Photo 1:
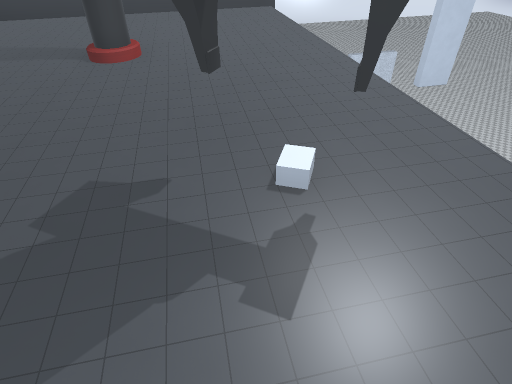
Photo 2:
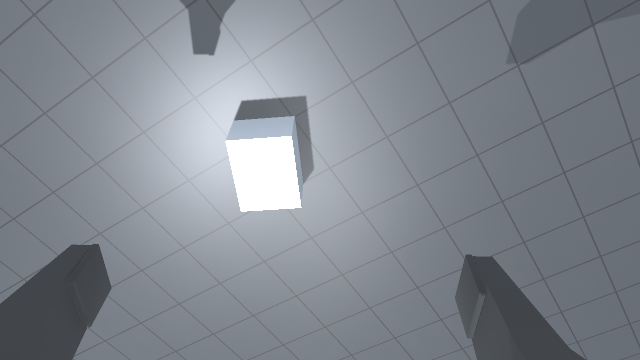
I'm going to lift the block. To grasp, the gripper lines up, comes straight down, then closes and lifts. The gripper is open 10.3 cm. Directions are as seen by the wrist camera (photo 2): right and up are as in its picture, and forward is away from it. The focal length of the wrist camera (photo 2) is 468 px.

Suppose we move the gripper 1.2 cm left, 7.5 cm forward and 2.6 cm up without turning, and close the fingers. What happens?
It's held firmly, and lifts cleanly.

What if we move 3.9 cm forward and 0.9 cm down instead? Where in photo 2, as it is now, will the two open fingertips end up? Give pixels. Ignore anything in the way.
(154, 271) and (428, 279)

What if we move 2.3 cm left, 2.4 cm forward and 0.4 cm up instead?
(72, 241) and (372, 250)
